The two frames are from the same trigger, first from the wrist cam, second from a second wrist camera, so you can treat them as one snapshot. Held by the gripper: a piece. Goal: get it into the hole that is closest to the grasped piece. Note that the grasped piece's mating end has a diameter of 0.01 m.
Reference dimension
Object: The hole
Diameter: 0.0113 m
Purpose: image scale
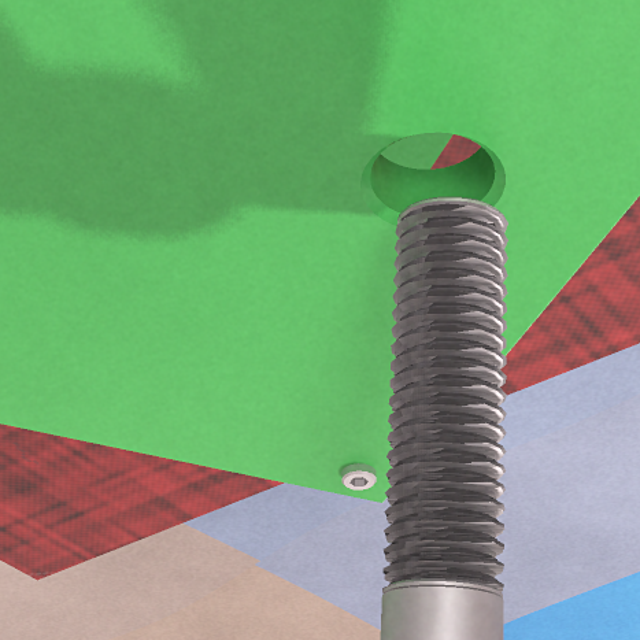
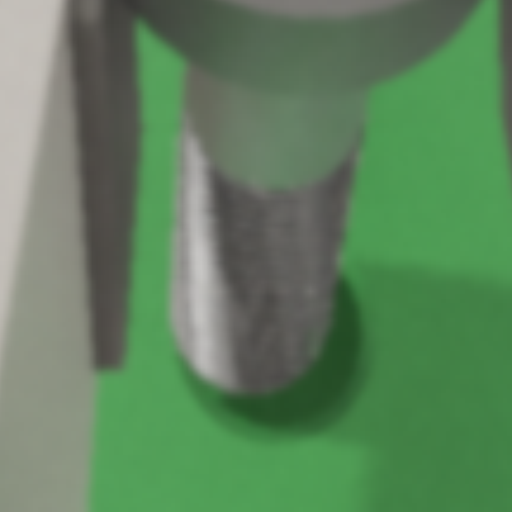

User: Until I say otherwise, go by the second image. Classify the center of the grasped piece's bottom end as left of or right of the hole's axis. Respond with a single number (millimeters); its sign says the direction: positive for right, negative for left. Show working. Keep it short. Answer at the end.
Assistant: Leading end at (249, 312), hole at (274, 328)
Gap along the axis ≈ 3.6 mm
Pushed straight in, it lands at (251, 314)
Its miss has a component of 23.5 px left
Scale that way ≈ 15.66 px/mm
Offset = 23.5 / 15.66 = 1.5 mm
Final answer: -1.5
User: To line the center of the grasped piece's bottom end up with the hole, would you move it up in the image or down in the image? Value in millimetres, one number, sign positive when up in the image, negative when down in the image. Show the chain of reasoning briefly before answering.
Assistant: Leading end at (249, 312), hole at (274, 328)
Gap along the axis ≈ 3.6 mm
Pushed straight in, it lands at (251, 314)
Its miss has a component of 13.8 px up in the image
Scale that way ≈ 17.41 px/mm
Offset = 13.8 / 17.41 = 0.8 mm
Final answer: -0.8
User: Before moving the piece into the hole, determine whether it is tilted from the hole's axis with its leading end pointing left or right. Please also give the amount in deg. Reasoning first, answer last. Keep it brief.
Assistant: Leading end at (249, 312)
30 mm back along its center line: (272, 120)
If it were straight, that would be at (233, 291)
The difference has a component of 39.9 px right
At about 19.05 px/mm, that's 39.9 / 19.05 = 2.1 mm
Its rear end leans asin(2.1 / 30) = 4° that way, so its leading end points left
Final answer: 4° left
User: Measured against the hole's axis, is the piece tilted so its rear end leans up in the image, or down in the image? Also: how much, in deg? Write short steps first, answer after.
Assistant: Leading end at (249, 312)
30 mm back along its center line: (272, 120)
If it were straight, that would be at (233, 291)
The difference has a component of 172.5 px up in the image
At about 20.74 px/mm, that's 172.5 / 20.74 = 8.3 mm
Its rear end leans asin(8.3 / 30) = 16° that way, so its leading end points down in the image
Final answer: 16° up
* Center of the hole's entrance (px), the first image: (433, 183)
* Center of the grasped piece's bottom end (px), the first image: (451, 218)
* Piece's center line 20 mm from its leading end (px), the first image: (446, 435)
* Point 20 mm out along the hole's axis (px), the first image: (445, 364)
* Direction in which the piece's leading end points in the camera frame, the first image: [0.05, -0.92, 0.40]
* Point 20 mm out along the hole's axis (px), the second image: (268, 317)
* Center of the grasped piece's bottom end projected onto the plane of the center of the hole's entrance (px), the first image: (449, 189)
